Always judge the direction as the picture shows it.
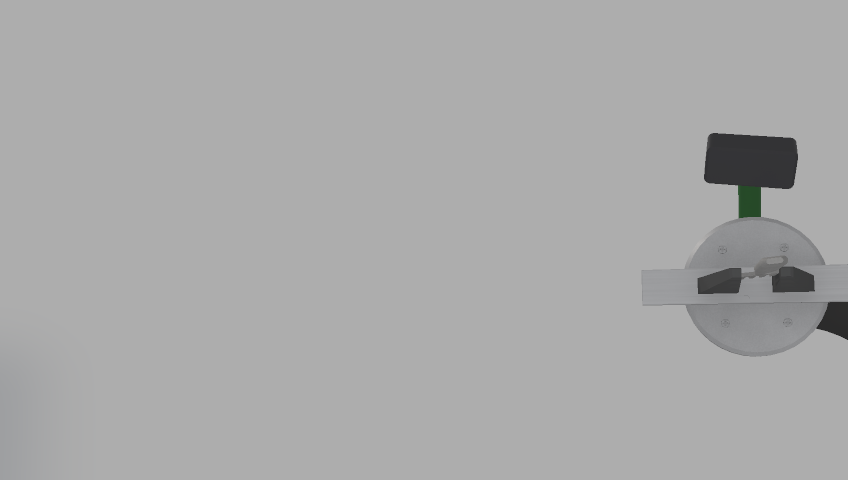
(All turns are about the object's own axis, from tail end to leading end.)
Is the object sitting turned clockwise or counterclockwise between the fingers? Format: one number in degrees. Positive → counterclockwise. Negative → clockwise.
5
